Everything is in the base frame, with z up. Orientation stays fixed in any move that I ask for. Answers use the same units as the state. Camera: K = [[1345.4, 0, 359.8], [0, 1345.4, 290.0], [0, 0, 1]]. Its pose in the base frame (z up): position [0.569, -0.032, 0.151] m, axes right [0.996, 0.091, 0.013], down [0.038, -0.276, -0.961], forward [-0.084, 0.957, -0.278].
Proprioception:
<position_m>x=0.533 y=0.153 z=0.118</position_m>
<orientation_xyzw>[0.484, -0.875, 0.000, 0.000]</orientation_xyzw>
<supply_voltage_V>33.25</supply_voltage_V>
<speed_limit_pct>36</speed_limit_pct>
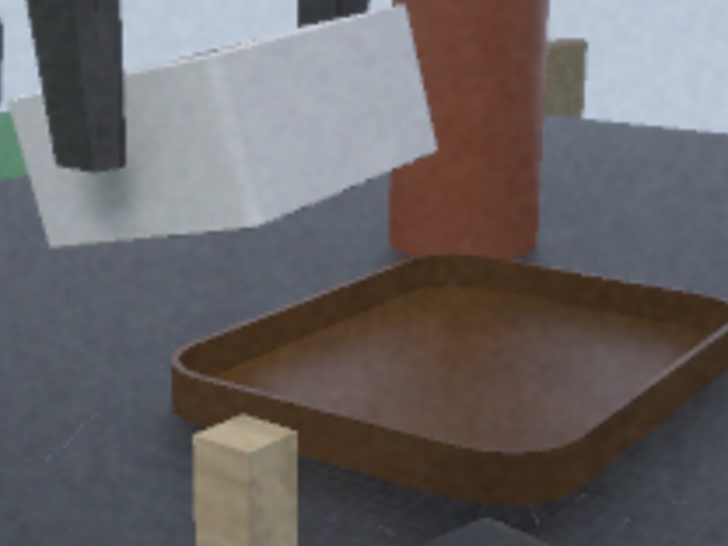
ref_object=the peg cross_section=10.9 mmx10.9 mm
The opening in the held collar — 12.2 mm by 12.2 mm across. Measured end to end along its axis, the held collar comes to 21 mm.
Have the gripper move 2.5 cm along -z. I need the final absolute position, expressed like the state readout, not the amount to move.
x=0.533 y=0.153 z=0.093
